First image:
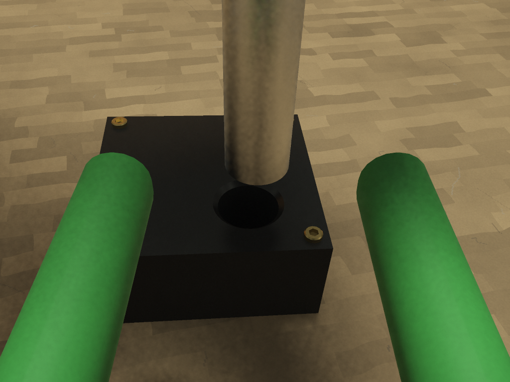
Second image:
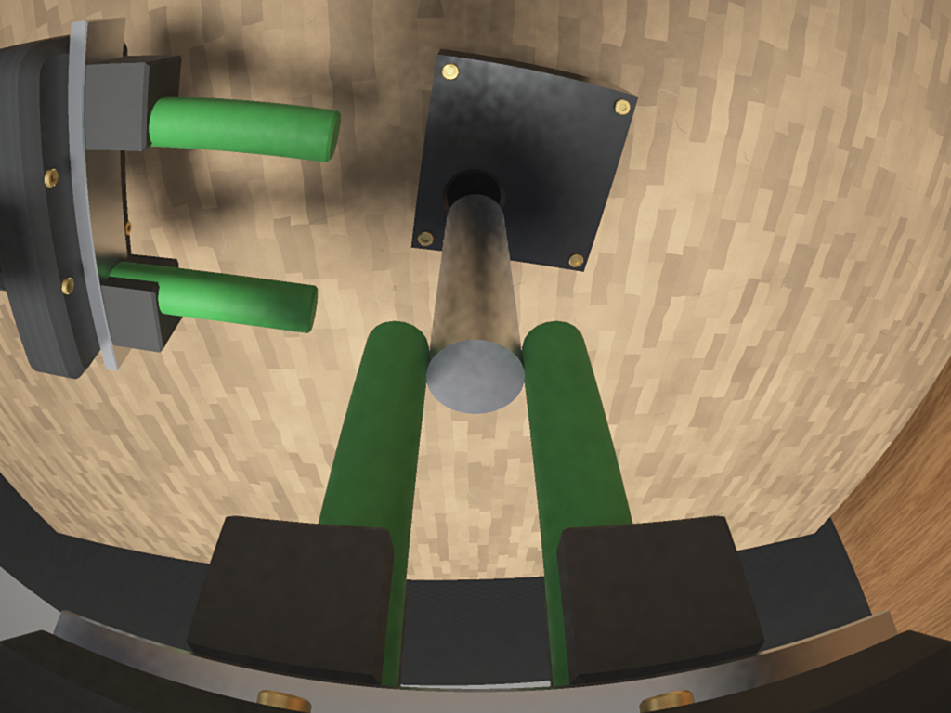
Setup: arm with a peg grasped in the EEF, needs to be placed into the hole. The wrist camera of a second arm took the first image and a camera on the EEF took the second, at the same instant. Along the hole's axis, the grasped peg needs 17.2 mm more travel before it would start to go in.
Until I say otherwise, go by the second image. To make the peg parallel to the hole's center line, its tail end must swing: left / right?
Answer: right

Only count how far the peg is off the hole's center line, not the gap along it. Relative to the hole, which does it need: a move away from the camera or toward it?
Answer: toward

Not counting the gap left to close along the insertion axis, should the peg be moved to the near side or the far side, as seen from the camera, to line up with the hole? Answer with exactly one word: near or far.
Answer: near

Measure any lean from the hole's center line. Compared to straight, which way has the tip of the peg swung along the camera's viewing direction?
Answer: Away from the camera

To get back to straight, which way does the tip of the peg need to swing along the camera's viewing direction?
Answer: Toward the camera
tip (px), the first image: (256, 162)
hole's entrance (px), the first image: (248, 202)
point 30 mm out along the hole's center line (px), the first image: (252, 131)
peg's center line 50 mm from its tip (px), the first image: (262, 14)
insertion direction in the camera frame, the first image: [-0.05, 0.73, 0.68]
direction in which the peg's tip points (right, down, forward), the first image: [-0.03, 0.71, 0.71]
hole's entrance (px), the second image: (473, 198)
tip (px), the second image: (475, 221)
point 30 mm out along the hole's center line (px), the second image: (476, 230)
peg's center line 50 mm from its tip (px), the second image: (475, 292)
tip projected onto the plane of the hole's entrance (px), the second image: (474, 203)
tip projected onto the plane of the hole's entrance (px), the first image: (254, 201)

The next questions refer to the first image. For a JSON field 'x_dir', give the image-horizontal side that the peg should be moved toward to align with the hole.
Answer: left
